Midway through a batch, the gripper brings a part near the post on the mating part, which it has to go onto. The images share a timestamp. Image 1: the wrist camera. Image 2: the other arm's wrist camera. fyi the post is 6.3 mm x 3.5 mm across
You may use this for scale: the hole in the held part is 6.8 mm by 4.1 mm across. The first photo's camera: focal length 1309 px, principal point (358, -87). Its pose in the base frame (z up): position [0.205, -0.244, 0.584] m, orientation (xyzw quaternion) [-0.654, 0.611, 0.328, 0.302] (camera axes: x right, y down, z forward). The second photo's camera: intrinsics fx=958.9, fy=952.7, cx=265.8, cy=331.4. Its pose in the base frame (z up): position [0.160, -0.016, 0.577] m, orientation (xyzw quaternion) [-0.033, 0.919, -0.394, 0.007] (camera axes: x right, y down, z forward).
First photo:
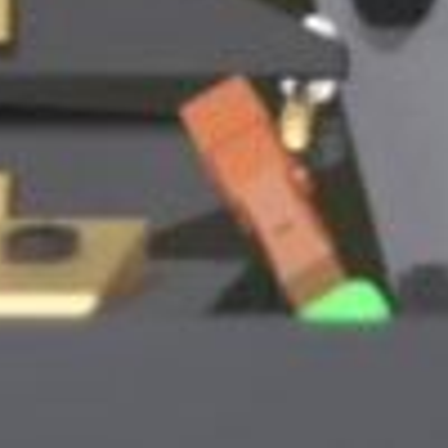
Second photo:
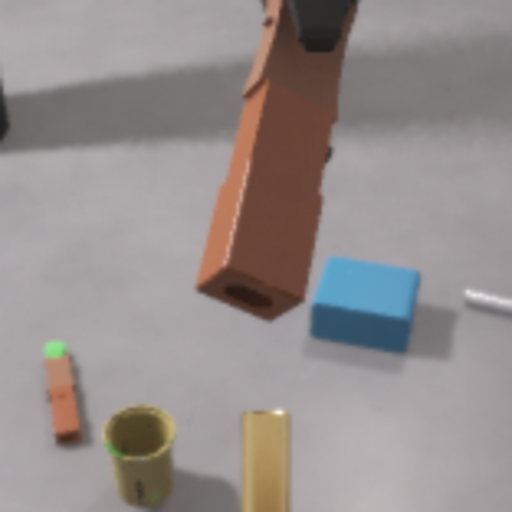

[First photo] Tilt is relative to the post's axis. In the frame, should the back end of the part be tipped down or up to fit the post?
up
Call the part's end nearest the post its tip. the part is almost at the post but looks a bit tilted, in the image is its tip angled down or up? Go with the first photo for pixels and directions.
its tip is angled up.
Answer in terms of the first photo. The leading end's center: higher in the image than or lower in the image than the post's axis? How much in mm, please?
2.2 mm higher
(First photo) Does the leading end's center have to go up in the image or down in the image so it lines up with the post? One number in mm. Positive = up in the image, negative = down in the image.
-2.2
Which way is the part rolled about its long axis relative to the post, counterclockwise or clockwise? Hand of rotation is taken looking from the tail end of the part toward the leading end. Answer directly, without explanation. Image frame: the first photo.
Counterclockwise
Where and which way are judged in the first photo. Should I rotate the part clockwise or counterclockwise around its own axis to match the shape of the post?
Clockwise
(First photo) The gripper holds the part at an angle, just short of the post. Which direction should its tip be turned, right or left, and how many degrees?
Right, 15.6 degrees
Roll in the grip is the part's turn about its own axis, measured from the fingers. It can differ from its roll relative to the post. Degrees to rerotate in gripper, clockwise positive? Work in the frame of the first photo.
+27.5°
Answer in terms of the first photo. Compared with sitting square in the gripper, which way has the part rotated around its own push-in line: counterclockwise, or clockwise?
It has rotated counterclockwise, by 27.5 degrees.
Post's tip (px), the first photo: (295, 128)
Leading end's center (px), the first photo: (231, 128)
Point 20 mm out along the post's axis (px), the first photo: (288, 155)
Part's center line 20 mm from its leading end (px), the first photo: (264, 188)
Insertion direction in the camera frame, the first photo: [-0.01, 0.00, 1.00]
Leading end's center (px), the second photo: (248, 296)
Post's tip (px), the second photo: (266, 410)
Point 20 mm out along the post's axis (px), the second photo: (266, 262)
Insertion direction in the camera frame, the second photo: [0.00, 0.99, -0.17]
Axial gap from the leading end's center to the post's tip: 13.7 mm
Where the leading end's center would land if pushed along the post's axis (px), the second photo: (248, 405)
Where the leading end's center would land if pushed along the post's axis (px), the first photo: (240, 111)
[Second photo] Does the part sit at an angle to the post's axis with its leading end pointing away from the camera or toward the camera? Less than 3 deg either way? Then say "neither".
Toward
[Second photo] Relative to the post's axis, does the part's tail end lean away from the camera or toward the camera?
Away
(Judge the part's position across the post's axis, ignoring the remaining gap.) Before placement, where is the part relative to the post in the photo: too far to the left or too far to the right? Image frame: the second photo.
It's too far to the left.
